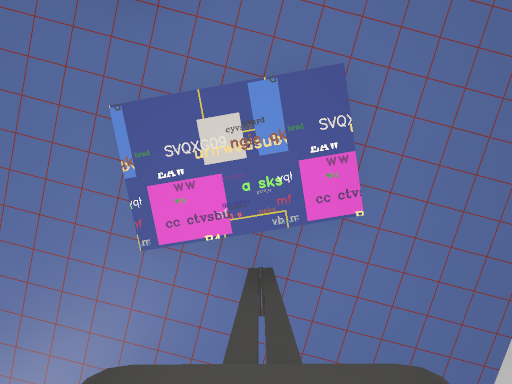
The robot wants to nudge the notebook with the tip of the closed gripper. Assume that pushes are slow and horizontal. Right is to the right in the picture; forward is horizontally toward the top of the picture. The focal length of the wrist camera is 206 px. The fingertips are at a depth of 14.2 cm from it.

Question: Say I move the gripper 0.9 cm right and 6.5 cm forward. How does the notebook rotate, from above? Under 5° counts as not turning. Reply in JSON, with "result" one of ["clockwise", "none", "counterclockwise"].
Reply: {"result": "counterclockwise"}

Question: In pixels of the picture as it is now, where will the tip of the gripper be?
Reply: (274, 181)

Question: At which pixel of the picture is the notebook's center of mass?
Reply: (238, 161)

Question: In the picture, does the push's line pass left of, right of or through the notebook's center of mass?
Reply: Right of it
